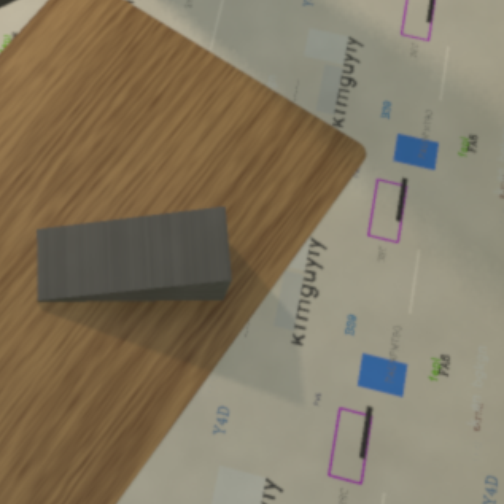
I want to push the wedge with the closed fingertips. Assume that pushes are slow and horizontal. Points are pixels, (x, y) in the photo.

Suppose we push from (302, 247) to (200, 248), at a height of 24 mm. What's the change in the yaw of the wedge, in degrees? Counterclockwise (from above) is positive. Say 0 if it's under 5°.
0
